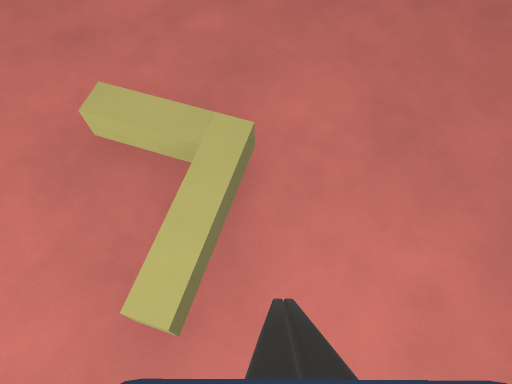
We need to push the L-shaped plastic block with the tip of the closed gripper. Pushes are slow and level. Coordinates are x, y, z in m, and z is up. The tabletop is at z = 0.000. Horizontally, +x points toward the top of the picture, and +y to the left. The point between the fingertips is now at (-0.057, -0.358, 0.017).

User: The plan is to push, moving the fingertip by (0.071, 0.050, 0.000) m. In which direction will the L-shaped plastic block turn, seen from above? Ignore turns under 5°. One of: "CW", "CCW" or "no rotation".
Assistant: no rotation
